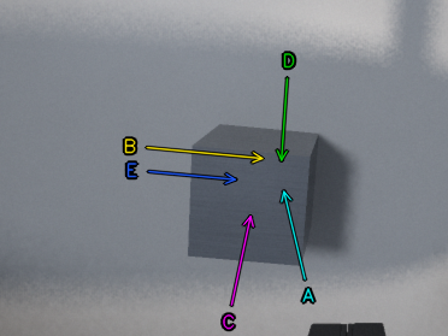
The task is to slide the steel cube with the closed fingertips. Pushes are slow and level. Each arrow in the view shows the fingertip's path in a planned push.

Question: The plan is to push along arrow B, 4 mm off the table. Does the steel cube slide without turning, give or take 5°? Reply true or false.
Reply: false
